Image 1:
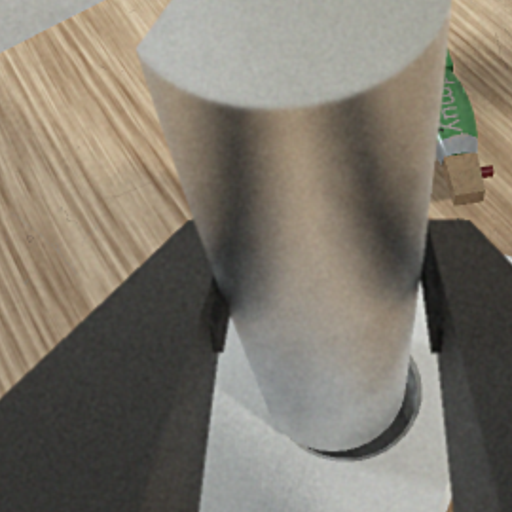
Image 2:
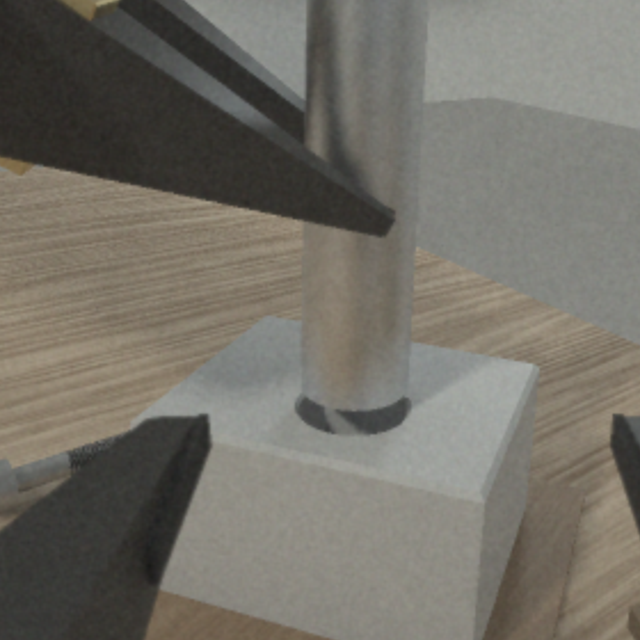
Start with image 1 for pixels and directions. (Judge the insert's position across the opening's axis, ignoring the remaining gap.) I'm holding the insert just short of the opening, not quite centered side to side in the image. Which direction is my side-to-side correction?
Rightward.
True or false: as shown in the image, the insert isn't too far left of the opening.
False
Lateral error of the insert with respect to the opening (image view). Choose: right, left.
Left
